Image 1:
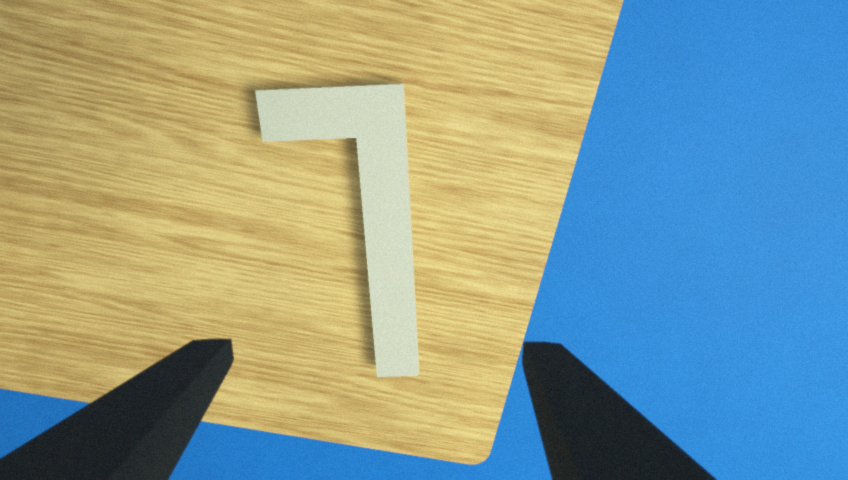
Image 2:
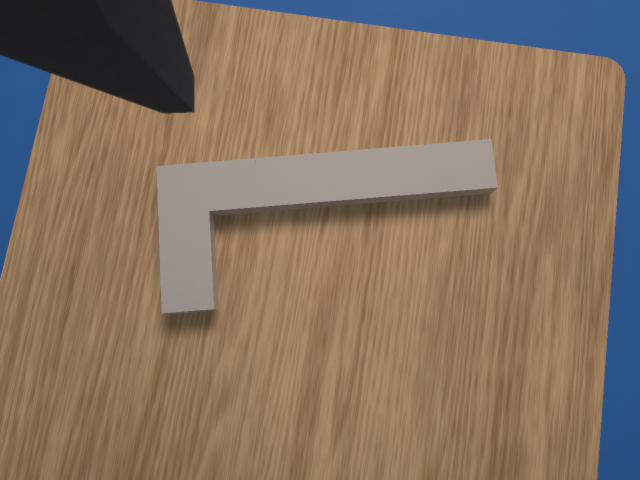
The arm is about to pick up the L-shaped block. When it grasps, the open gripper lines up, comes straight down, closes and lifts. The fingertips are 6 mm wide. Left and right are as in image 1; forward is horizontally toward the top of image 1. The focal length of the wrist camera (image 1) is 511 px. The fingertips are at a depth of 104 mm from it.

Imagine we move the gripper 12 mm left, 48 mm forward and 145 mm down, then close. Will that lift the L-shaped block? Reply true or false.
false

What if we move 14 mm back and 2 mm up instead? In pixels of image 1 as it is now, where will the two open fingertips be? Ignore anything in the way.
[236, 413] and [520, 416]

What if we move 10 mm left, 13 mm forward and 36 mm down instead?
[238, 233] and [464, 235]
